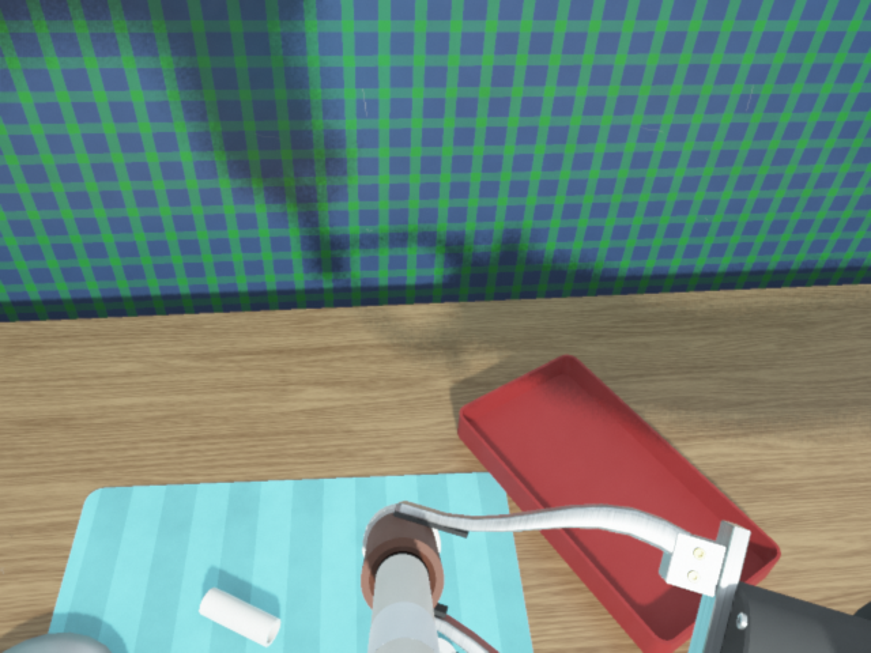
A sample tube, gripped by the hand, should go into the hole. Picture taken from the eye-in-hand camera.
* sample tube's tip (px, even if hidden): [402, 580]
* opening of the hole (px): [402, 580]
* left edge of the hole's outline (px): [375, 580]
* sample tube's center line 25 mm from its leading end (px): [402, 603]
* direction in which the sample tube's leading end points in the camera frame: [-0.05, 0.06, 1.00]

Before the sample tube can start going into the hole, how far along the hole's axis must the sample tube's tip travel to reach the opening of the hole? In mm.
Unclear when looking along the axis: roughly 0 to 15 mm. A look from the side would settle it.
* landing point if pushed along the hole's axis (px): [402, 579]
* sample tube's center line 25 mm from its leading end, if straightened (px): [402, 603]
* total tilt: 0°
